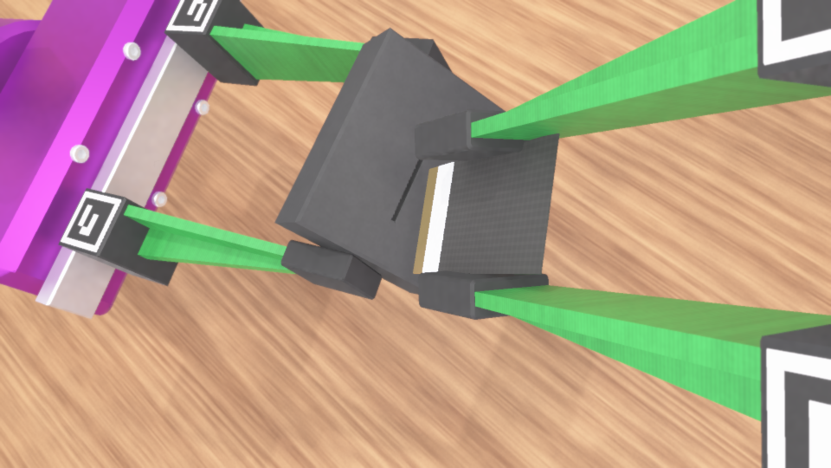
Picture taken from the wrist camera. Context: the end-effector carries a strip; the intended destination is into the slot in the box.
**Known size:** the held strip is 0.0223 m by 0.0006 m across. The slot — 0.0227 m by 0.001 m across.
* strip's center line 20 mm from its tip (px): (474, 213)
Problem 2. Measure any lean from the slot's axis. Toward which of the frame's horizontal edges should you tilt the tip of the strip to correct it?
Toward the top edge
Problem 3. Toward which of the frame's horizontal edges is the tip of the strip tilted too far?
Toward the bottom edge
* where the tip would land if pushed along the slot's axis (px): (395, 221)
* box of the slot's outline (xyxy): [392, 132, 435, 221]
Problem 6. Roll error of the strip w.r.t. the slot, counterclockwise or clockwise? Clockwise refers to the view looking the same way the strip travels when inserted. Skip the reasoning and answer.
counterclockwise
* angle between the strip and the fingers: 4°
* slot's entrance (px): (413, 176)
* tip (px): (422, 220)
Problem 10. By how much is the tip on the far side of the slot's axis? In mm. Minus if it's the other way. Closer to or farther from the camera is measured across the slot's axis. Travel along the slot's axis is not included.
-5.6
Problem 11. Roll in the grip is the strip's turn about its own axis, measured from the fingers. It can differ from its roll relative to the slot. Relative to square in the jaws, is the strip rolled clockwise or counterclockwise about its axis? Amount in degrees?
14° clockwise
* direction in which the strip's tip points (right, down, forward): [-0.47, 0.05, 0.88]
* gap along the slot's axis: 12.4 mm
